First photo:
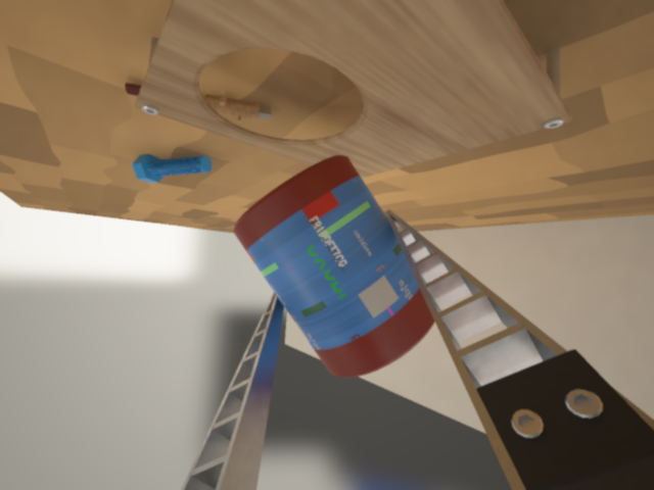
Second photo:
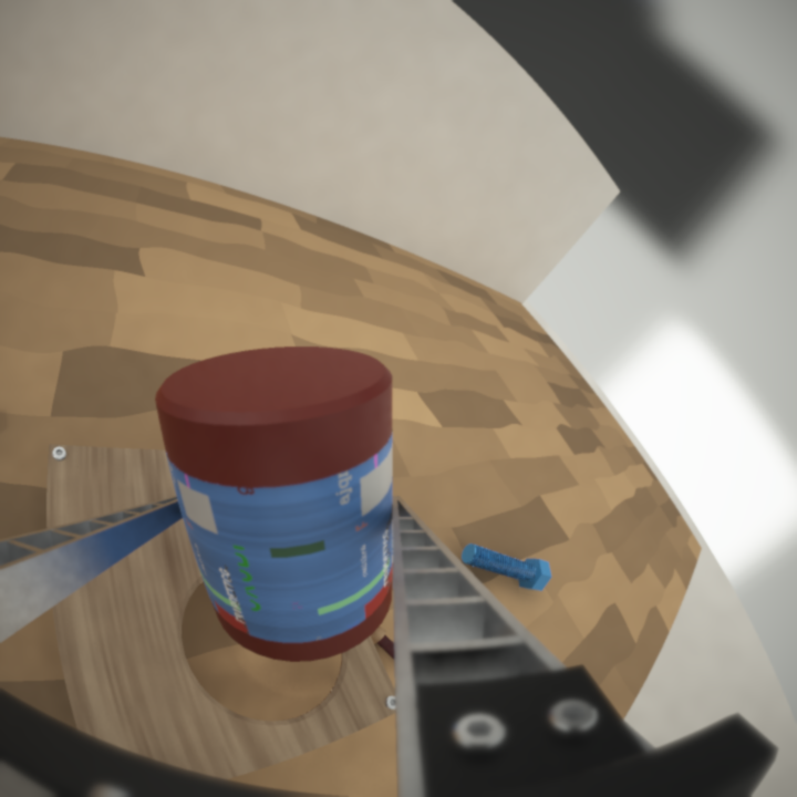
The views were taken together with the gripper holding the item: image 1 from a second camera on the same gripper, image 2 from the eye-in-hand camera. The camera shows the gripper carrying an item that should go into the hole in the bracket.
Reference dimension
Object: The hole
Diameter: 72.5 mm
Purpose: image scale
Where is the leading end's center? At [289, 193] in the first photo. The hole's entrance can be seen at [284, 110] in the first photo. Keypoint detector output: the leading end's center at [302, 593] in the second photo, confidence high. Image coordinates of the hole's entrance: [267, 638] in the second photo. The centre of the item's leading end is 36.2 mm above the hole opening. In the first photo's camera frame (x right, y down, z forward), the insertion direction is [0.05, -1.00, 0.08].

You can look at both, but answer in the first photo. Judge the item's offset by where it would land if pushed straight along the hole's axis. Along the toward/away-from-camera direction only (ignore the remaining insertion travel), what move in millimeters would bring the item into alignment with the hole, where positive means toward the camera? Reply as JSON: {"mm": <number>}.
{"mm": 9.0}
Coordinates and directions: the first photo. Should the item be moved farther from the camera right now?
No
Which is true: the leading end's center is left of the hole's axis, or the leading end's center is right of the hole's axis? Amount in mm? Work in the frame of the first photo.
Right, 5.2 mm
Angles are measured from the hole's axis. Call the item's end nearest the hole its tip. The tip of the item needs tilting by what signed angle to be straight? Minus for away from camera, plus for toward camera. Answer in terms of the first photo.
-2°
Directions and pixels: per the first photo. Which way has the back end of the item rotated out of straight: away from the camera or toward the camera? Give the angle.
Away from the camera, 2°
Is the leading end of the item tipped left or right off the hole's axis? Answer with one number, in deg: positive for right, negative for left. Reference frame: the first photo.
-38
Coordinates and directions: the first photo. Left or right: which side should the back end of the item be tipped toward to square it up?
Left
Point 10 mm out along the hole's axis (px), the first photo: [282, 131]
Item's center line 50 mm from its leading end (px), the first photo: [346, 278]
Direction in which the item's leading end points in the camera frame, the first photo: [-0.55, -0.83, -0.06]
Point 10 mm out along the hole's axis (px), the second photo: [274, 634]
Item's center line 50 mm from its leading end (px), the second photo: [283, 476]
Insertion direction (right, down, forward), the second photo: [-0.55, 0.66, 0.51]
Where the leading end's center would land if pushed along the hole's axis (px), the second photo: [271, 616]
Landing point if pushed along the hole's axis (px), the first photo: [294, 121]
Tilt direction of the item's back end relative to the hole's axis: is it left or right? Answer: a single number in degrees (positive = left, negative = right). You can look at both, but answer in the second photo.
31
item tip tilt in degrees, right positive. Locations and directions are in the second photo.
31
